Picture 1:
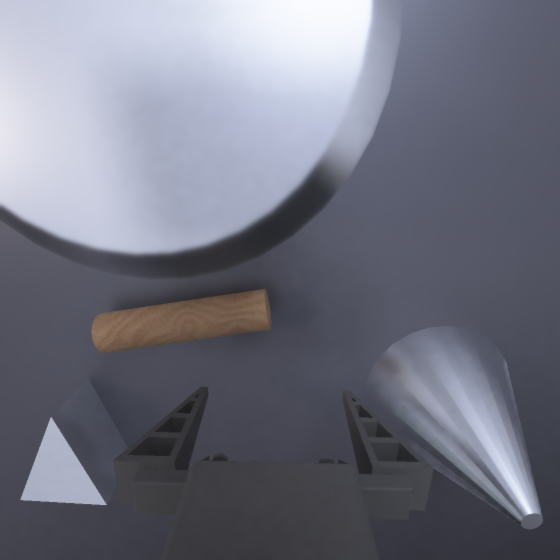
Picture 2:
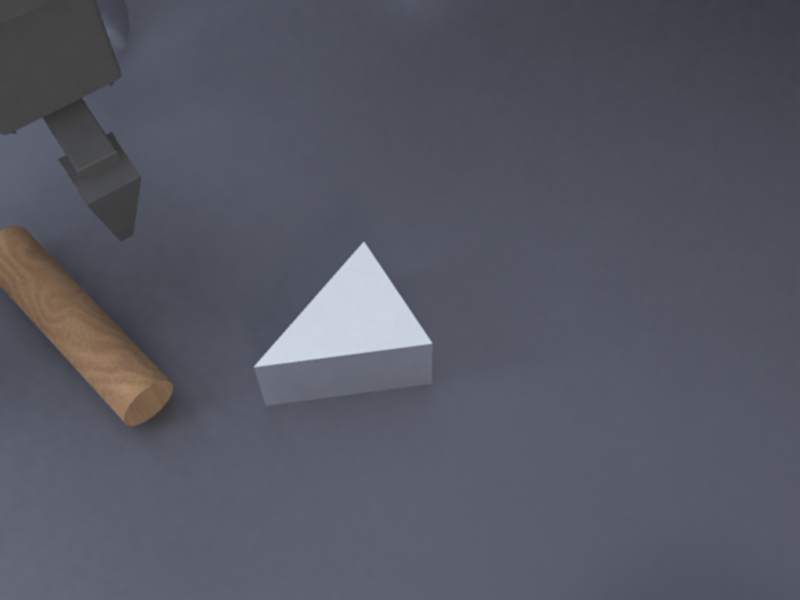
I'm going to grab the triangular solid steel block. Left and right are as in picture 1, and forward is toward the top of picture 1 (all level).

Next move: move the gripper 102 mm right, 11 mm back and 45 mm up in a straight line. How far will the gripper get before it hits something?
About 43 mm
